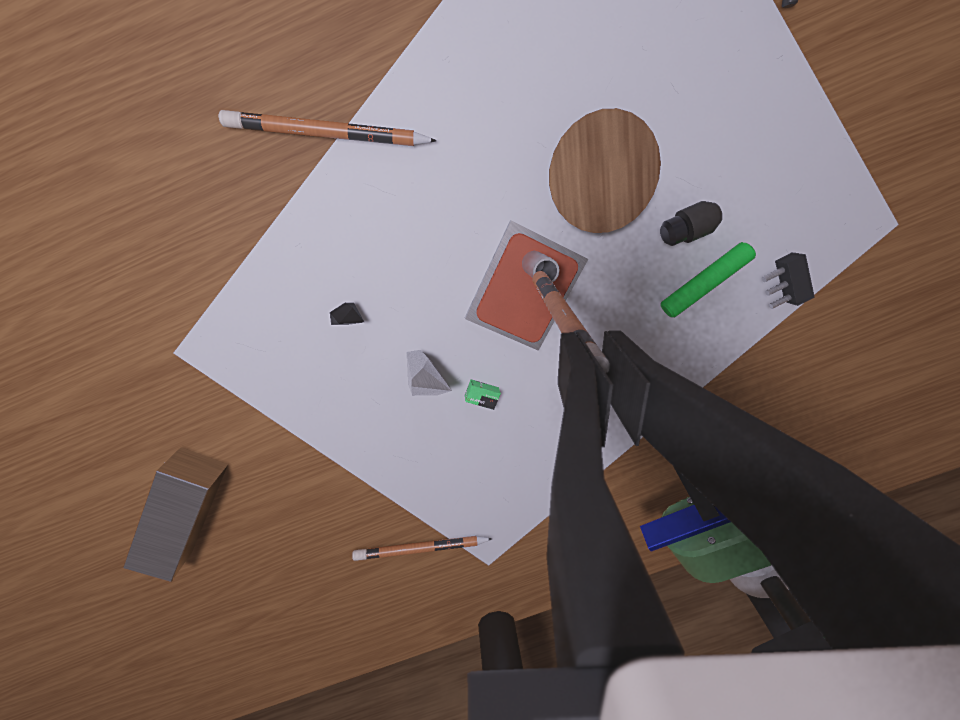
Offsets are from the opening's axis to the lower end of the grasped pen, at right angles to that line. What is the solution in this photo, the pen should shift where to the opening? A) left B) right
B

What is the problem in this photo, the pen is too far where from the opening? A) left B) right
A

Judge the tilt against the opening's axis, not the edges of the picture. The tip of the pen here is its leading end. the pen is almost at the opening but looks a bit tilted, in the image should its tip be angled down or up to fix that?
its tip should be angled down.

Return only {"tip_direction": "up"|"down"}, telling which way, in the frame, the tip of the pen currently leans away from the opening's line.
{"tip_direction": "up"}

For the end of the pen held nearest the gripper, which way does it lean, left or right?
left
